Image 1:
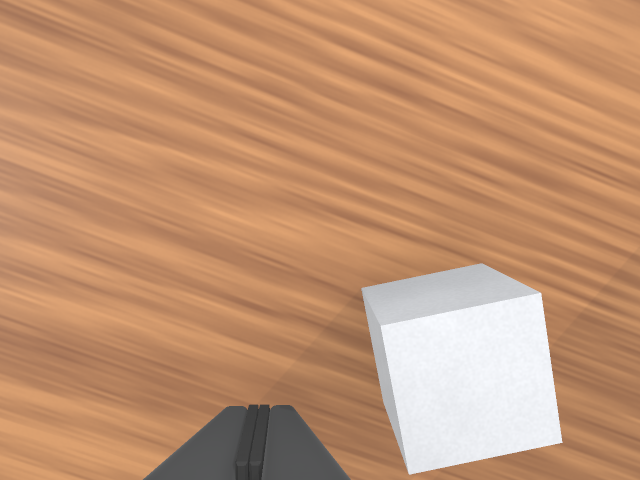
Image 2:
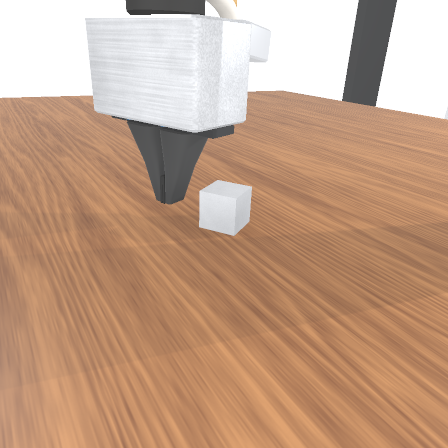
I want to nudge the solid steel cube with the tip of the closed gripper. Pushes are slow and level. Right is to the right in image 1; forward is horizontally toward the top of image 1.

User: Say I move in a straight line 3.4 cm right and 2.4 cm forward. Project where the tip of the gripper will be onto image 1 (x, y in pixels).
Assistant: (416, 334)

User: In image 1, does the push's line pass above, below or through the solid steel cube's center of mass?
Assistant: Above it

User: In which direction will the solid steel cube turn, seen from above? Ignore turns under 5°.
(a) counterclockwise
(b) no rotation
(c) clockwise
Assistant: c

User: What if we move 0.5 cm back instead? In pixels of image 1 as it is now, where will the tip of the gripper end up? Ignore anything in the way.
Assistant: (260, 460)

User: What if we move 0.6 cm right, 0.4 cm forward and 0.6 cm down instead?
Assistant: (287, 410)

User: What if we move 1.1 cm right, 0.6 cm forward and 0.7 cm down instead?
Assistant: (308, 398)

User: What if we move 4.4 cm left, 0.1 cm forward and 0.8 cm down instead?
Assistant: (75, 422)

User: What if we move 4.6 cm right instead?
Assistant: (464, 436)
